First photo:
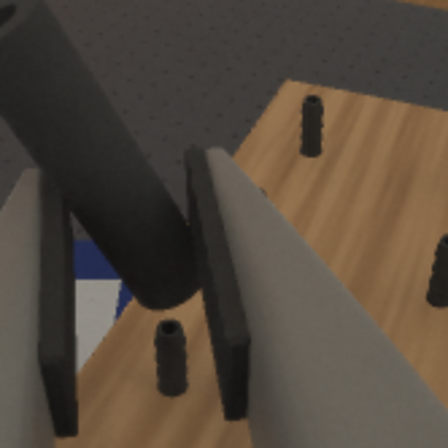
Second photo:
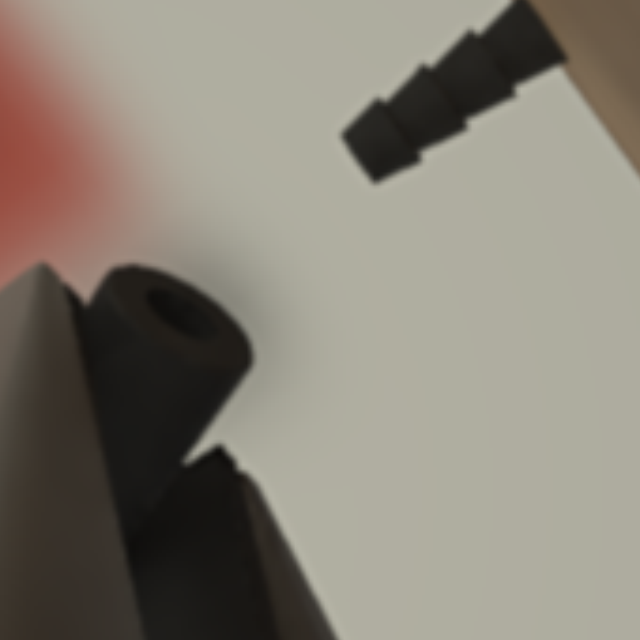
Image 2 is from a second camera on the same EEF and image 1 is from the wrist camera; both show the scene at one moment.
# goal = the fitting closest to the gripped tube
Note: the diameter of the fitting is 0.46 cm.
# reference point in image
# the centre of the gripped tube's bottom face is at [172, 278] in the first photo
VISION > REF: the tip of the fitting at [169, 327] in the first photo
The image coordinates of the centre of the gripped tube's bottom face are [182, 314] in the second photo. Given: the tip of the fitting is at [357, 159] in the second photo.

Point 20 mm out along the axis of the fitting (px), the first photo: [161, 211]
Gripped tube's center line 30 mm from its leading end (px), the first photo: [46, 93]
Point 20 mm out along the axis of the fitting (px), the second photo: [88, 349]
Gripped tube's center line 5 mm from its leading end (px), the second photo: [140, 378]
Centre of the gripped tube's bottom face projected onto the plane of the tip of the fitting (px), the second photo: [367, 185]
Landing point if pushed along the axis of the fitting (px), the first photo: [176, 349]
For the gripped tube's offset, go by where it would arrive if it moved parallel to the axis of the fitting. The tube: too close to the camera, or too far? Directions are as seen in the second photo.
Too close
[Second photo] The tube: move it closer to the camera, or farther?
Farther
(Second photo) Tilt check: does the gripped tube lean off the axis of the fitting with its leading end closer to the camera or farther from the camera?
Closer
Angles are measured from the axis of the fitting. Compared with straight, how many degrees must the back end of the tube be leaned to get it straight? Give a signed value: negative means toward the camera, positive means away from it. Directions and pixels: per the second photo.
-10.8°
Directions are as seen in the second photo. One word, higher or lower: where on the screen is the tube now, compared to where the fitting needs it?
lower
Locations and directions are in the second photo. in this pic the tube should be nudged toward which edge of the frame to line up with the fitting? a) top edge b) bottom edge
a
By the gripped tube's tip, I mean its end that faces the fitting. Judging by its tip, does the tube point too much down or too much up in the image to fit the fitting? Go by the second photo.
up
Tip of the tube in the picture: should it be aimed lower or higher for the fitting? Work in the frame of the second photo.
lower
